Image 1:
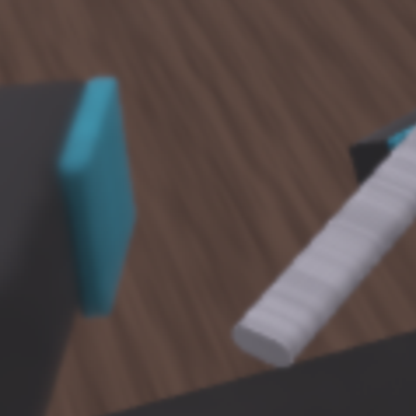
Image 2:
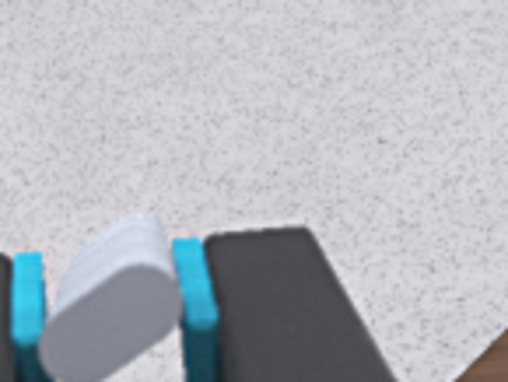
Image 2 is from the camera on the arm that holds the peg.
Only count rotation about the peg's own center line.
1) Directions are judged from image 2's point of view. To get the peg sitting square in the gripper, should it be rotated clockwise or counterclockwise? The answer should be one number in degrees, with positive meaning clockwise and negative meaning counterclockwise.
30.4
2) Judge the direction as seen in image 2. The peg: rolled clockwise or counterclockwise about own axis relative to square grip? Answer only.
counterclockwise
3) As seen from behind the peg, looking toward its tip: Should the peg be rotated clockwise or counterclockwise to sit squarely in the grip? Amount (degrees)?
clockwise, 30.4 degrees
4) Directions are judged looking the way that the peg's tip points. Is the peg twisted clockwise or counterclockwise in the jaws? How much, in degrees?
counterclockwise, 30.4 degrees
